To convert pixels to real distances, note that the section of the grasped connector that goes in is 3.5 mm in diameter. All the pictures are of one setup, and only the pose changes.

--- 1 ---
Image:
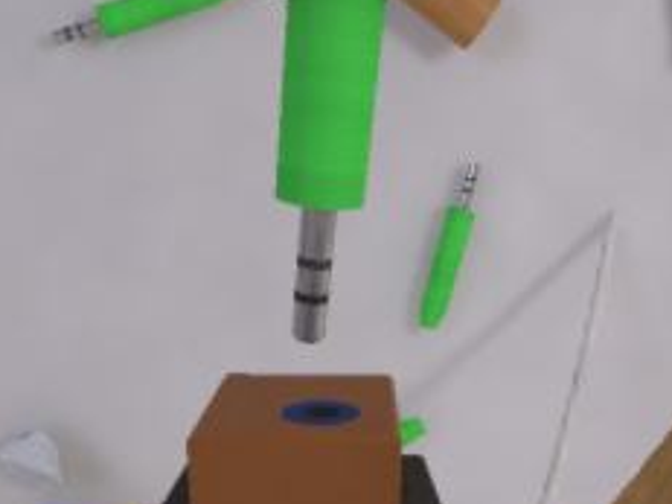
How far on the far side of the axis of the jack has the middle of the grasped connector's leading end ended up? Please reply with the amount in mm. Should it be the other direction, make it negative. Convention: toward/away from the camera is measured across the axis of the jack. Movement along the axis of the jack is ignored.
4.6
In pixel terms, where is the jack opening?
[320, 412]

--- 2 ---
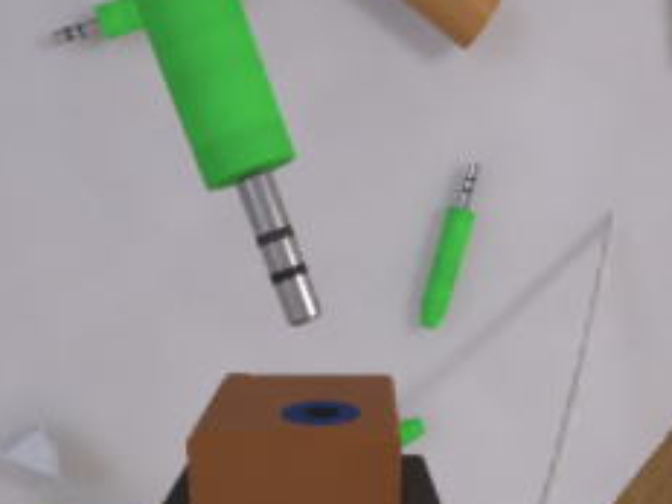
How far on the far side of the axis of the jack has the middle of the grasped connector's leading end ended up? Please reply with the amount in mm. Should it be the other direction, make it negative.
-3.1
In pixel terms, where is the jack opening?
[320, 412]

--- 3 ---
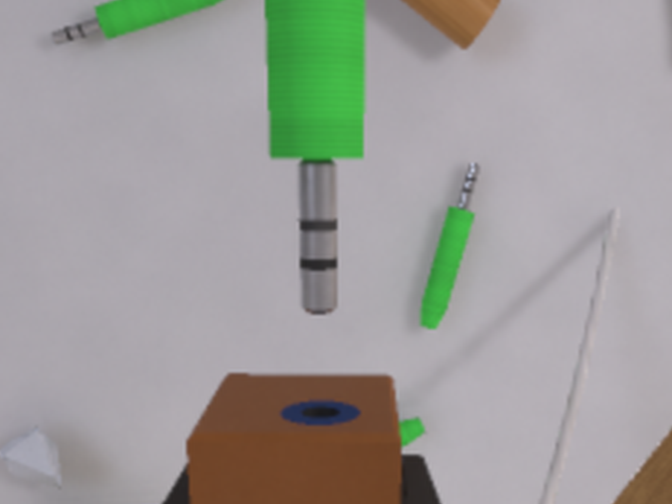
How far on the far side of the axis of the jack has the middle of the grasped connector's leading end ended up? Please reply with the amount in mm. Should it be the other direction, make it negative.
0.0
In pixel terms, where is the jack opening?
[320, 412]

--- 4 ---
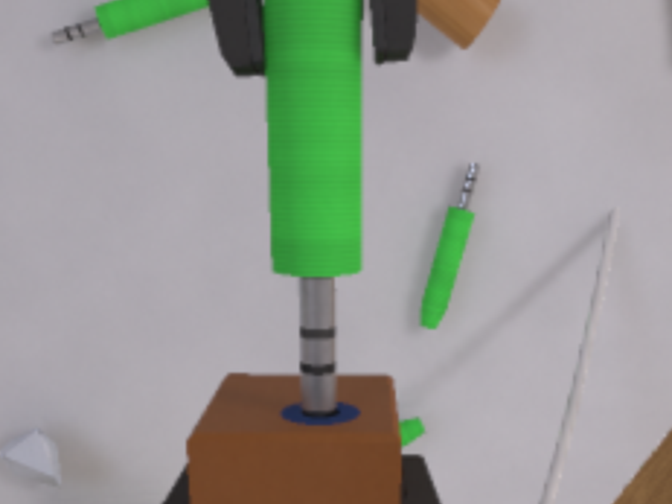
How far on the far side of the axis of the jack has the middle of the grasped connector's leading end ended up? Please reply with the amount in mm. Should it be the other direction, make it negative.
0.0
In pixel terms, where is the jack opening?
[320, 412]

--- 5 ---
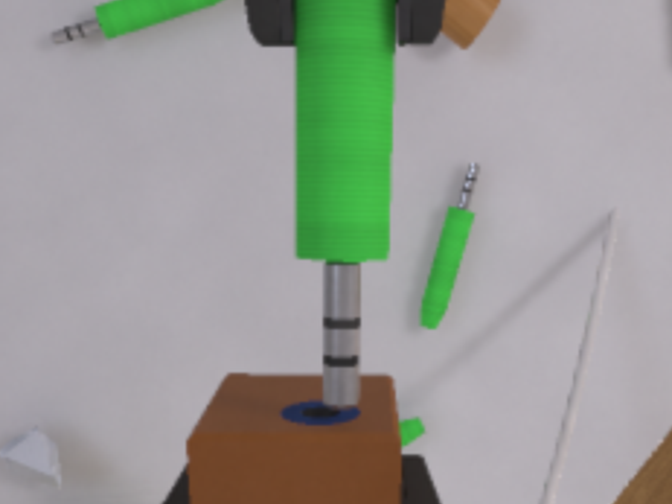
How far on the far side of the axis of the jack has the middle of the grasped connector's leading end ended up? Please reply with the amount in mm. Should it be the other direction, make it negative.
-3.3
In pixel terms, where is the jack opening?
[320, 412]

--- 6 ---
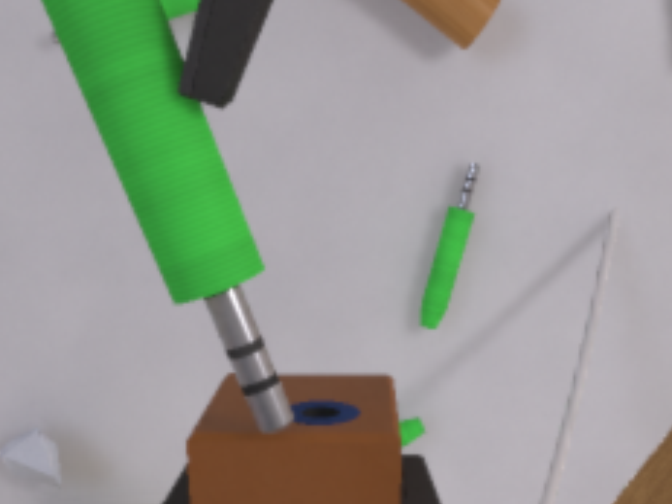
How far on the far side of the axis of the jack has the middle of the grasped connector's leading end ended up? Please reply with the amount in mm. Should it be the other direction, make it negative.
-6.3
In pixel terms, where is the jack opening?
[320, 412]

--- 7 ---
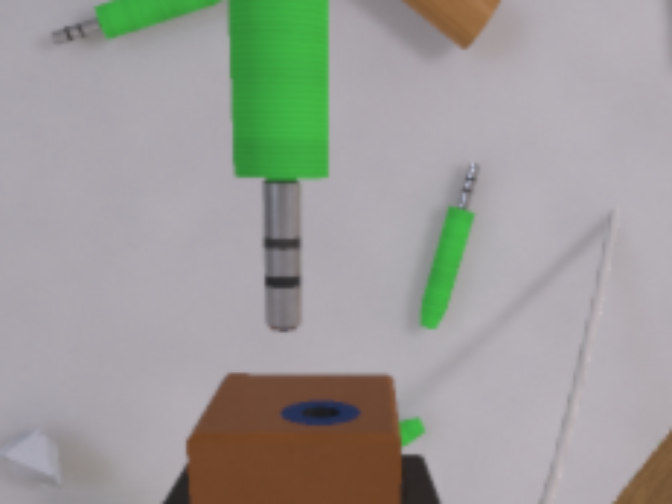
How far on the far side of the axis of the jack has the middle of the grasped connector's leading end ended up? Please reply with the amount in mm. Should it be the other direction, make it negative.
0.0
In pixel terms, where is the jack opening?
[320, 412]

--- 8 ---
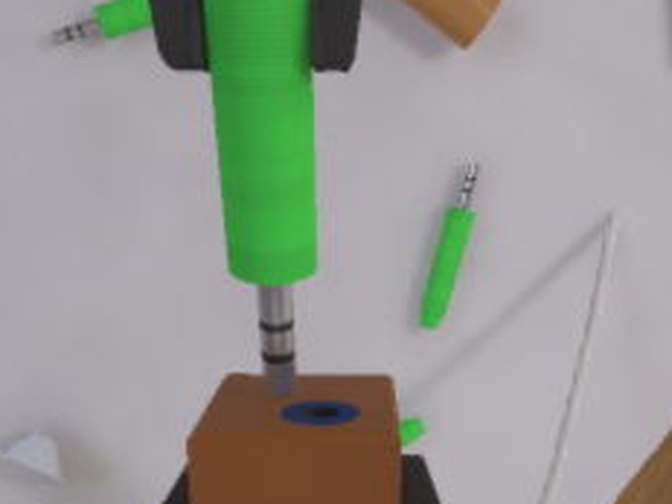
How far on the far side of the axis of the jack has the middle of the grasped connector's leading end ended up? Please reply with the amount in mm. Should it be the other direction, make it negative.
4.9
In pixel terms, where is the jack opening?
[320, 412]
